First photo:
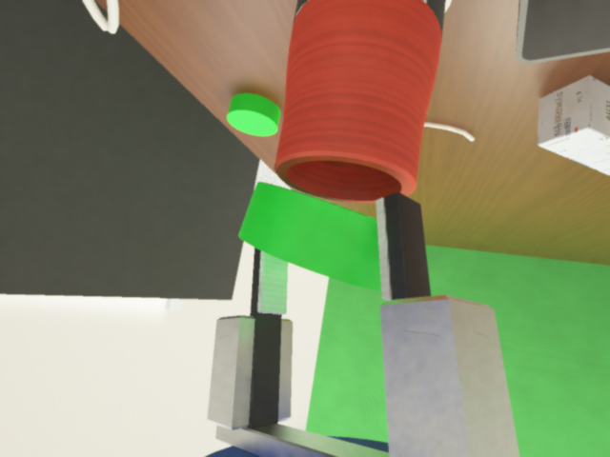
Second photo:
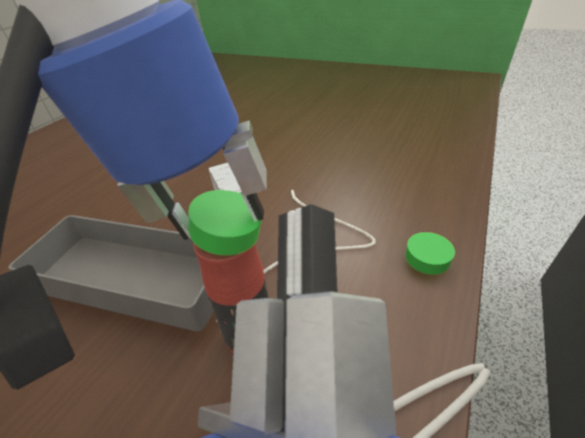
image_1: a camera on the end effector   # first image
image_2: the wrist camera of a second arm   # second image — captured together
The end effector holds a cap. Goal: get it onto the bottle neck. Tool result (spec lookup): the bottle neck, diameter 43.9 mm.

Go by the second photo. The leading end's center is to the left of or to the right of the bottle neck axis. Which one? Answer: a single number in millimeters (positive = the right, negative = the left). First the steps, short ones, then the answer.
Leading end at (224, 229), bottle neck at (223, 237)
Gap along the axis ≈ 8.1 mm
Pushed straight on, it lands at (226, 238)
Its miss has a component of 3.0 px to the right
Scale that way ≈ 1.4 px/mm
Offset = 3.0 / 1.4 = 2.1 mm
Final answer: +2.1

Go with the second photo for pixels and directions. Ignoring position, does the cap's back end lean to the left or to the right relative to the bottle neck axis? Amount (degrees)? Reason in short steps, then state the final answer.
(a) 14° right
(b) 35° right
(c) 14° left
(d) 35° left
Leading end at (224, 229)
10 mm back along its center line: (225, 219)
If it were straight, that would be at (221, 219)
The difference has a component of 3.7 px to the right
At about 1.47 px/mm, that's 3.7 / 1.47 = 2.5 mm
Its back end leans asin(2.5 / 10) = 14° that way, so its leading end points to the left
Final answer: a

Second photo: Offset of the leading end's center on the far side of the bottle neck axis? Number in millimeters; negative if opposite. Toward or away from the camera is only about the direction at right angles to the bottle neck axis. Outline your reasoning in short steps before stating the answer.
The second photo: leading end at (224, 229), bottle neck at (223, 237)
The first photo: leading end at (332, 208), bottle neck at (342, 183)
Let g be the gap along the axis, d the offset away from the second photo's camera, and s the offset to the right in the second photo
s ≈ 2.2 mm
In the second photo it looks 5.3 mm out along the axis: 0.74 g + 0.67 d = 5.3
In the first photo it looks -2.0 mm across the axis (right is positive): 0.86 d - 0.51 s = -2.0
Solving: g = 8.1 mm, d = -1.0 mm
Final answer: -1.0

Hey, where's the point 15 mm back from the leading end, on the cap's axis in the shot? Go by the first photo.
(316, 253)

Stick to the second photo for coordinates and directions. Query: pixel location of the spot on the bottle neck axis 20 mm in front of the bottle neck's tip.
(217, 217)

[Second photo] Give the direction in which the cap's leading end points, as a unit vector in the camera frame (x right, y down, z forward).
[-0.19, 0.75, 0.63]

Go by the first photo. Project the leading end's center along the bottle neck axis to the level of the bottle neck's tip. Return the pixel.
(336, 184)
